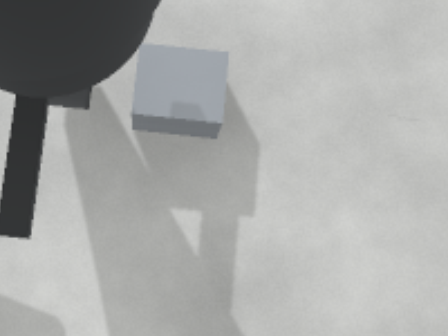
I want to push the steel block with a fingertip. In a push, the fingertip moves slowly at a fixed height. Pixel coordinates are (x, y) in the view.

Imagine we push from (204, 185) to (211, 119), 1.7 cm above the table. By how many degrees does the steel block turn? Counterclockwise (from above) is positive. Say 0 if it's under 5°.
23

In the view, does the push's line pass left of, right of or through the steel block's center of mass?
Right of it

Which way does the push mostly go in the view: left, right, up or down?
up
